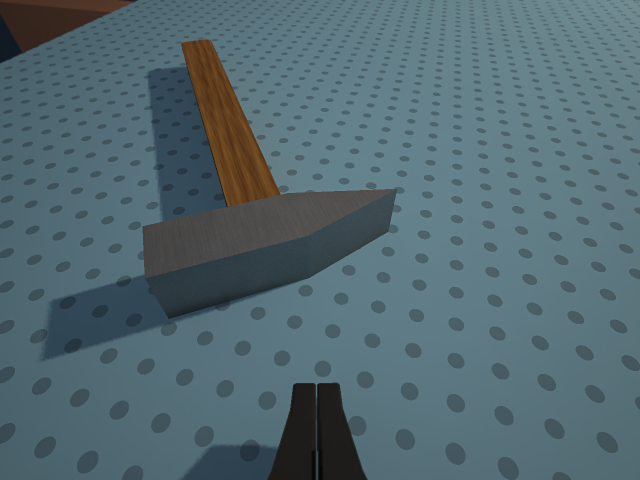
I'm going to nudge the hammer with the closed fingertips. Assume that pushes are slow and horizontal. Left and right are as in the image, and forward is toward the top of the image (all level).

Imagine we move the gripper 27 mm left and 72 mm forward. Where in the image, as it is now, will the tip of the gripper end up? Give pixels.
[259, 244]

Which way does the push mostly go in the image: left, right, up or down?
up

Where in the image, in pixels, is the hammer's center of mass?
[253, 222]

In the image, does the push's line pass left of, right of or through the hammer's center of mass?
Through it

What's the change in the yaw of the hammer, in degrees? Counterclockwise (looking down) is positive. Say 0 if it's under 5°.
0

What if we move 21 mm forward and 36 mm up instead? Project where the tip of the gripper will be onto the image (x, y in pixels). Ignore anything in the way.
[316, 291]

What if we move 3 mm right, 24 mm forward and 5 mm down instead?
[323, 347]

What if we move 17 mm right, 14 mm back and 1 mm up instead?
[373, 455]

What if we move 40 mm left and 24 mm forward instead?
[209, 338]
